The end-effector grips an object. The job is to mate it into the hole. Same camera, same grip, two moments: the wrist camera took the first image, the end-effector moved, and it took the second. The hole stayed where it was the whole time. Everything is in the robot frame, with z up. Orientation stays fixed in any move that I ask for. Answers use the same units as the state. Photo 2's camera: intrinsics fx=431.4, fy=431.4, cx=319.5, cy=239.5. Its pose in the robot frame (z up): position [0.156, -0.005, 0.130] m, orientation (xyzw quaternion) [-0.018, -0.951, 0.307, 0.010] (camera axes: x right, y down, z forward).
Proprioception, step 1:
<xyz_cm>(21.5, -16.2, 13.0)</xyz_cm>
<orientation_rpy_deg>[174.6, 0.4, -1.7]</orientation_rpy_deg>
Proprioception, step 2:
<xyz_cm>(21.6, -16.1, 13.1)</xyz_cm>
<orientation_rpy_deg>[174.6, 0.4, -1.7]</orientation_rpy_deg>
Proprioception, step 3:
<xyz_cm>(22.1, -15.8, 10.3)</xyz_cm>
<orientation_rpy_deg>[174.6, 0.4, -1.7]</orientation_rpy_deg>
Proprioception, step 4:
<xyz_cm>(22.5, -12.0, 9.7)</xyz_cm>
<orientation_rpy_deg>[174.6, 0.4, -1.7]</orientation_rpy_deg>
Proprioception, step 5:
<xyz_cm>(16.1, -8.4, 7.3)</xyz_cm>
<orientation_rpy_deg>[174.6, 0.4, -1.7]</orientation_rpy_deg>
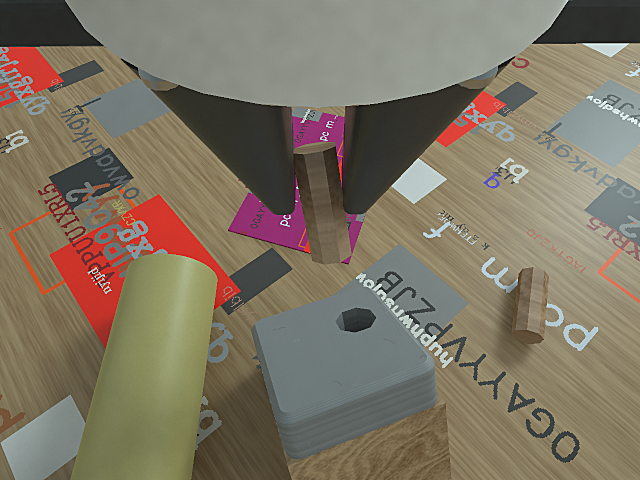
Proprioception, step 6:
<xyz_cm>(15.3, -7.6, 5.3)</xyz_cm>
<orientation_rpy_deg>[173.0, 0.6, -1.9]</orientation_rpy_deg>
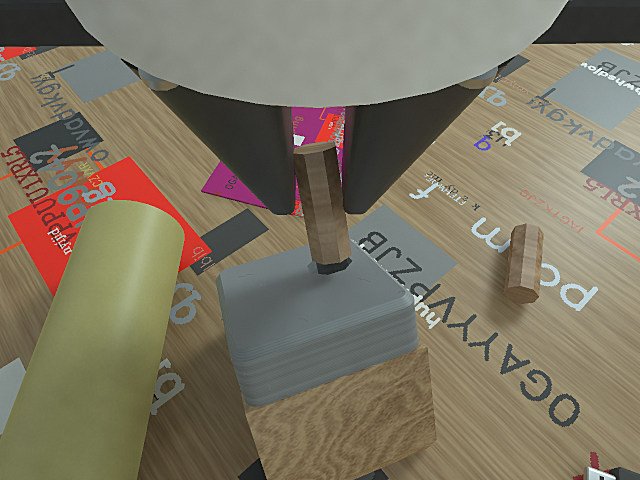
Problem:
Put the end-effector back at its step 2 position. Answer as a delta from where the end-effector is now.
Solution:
(6.3, -8.5, 7.8)
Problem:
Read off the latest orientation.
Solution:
[173.0, 0.6, -1.9]
